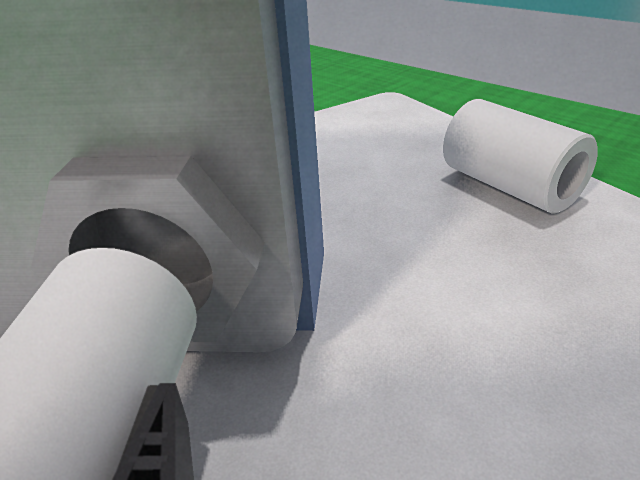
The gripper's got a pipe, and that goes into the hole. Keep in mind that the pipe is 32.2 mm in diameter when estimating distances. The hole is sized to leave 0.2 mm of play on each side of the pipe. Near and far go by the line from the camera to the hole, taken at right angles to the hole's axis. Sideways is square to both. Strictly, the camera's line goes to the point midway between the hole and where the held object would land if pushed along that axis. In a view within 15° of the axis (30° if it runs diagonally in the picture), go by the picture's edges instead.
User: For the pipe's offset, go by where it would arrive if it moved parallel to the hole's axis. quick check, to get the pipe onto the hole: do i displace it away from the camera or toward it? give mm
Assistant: toward the camera, 5.3 mm
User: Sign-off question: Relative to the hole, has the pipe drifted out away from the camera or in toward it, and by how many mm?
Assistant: Out away from the camera, 5.3 mm
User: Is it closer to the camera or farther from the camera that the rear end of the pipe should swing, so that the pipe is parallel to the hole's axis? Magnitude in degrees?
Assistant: 0°
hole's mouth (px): (141, 269)
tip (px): (123, 307)
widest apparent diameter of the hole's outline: 150 px
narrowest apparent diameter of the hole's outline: 105 px
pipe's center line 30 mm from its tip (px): (57, 425)
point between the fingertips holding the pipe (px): (64, 406)
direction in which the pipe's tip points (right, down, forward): [0.07, -0.58, 0.81]
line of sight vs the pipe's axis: 49°
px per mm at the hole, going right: 4.6
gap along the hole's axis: 7.4 mm
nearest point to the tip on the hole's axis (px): (128, 291)
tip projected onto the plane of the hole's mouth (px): (136, 285)
